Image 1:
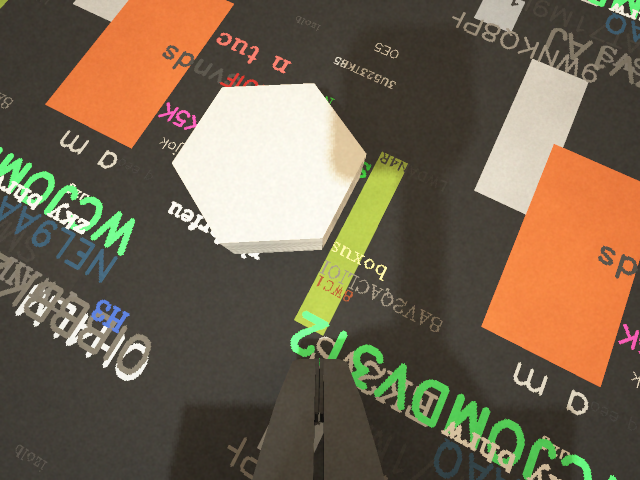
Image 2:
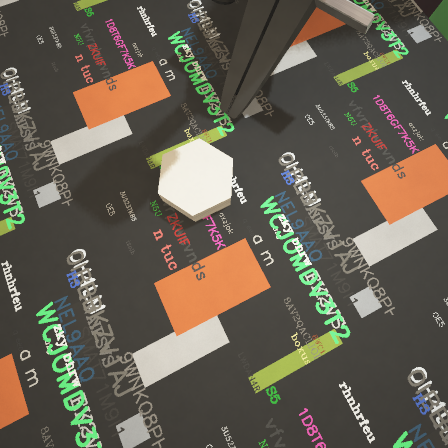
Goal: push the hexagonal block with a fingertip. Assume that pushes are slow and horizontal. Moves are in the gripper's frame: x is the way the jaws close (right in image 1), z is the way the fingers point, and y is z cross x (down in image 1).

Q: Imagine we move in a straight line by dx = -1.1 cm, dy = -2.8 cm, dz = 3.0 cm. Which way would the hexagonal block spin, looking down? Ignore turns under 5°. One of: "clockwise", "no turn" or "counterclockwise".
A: no turn

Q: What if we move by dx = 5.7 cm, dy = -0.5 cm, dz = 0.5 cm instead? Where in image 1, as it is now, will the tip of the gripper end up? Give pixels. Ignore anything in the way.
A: (516, 340)
